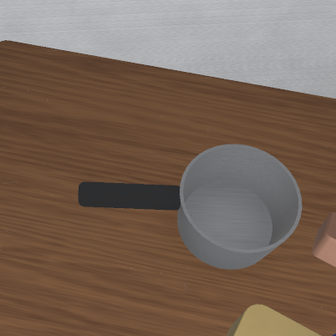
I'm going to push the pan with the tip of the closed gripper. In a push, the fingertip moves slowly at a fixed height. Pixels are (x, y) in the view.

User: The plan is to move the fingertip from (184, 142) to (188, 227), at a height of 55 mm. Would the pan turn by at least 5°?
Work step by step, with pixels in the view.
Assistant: In the view, it goes mostly down.
The center of mass is at (225, 212). Projected to the push's height, it's at (231, 201).
The push's line passes left of the center of mass.
Pushing down, left of the center of mass, turns it counterclockwise.
Answer: Yes
